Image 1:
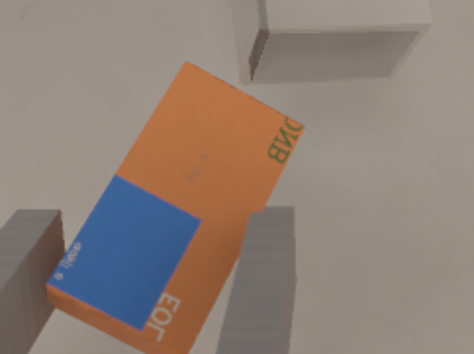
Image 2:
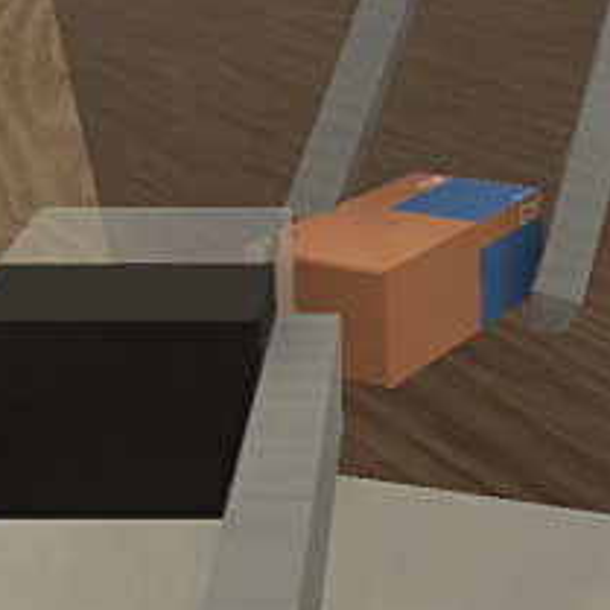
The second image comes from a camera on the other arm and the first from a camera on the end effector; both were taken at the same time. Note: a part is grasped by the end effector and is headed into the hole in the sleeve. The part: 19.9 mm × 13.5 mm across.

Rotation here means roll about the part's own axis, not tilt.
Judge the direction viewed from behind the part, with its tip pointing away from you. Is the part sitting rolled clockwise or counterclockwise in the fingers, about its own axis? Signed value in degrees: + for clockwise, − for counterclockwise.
19
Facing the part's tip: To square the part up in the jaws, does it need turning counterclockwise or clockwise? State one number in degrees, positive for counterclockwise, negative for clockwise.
-19
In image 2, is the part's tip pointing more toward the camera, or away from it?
toward
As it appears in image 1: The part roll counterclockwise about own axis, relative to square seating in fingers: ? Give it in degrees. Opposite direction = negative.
-19
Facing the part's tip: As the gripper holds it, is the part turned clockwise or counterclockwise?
counterclockwise
